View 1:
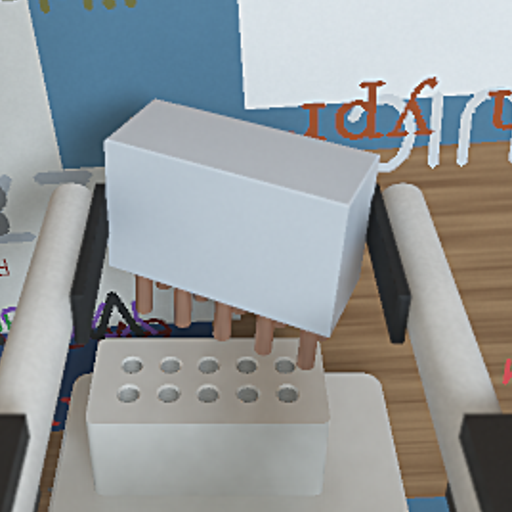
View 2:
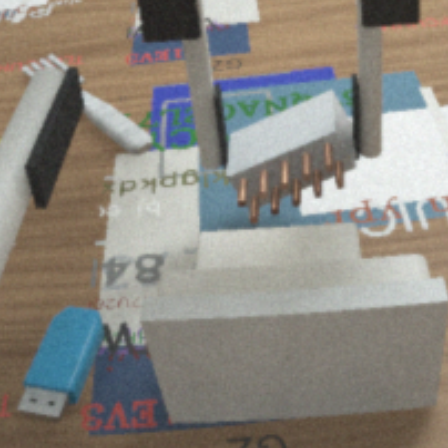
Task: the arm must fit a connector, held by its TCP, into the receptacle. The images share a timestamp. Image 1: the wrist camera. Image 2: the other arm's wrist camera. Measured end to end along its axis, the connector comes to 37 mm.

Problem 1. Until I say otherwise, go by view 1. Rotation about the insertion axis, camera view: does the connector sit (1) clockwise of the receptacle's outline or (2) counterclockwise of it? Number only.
1
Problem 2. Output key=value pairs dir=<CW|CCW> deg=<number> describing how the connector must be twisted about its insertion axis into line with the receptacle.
dir=CCW deg=24
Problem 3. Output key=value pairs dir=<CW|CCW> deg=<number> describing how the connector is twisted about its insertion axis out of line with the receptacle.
dir=CW deg=24
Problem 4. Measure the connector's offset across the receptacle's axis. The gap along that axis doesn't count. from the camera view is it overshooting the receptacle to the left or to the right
to the right
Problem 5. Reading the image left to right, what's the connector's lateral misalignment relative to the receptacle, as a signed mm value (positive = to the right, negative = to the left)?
+4.4 mm
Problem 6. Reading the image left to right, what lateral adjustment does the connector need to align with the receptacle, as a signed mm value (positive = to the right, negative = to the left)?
-4.4 mm
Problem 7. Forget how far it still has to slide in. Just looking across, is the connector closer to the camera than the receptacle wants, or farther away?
closer
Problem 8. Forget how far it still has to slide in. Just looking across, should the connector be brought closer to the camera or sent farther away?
farther away
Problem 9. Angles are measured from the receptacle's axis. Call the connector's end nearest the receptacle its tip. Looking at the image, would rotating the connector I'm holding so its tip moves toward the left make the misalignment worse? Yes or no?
Yes
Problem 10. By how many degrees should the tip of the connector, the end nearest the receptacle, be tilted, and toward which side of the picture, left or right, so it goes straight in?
2° to the right
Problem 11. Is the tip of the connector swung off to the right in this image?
No.
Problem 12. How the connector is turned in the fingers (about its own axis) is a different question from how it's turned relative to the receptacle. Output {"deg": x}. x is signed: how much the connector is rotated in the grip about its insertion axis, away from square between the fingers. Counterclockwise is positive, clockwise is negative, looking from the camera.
{"deg": -24}
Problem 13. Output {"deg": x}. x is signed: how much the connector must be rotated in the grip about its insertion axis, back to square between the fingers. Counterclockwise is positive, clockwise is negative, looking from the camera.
{"deg": 24}
